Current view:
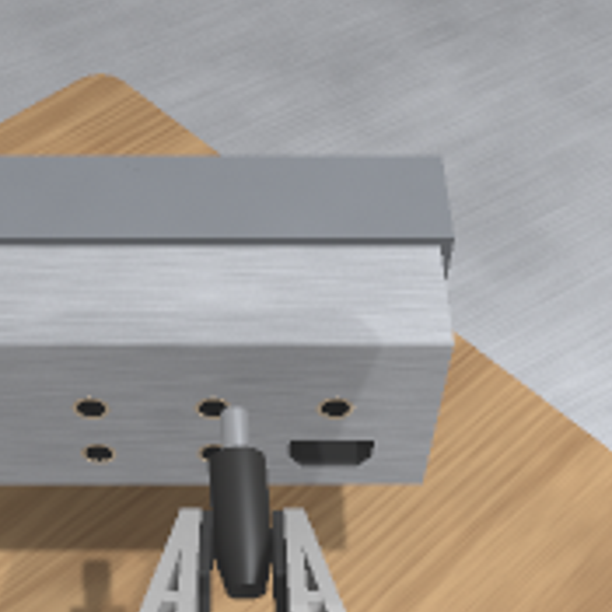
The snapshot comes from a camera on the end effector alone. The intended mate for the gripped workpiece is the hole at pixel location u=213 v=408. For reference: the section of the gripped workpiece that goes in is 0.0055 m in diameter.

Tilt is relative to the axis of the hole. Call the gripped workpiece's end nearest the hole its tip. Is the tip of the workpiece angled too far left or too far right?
Too far left

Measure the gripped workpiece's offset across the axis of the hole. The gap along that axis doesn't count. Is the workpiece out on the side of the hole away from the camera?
No

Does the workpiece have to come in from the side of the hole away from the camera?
No

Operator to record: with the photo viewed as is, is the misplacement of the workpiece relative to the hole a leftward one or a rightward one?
Rightward

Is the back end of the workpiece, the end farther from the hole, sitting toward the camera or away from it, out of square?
Away from it

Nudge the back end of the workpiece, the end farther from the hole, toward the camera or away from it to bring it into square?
Toward the camera
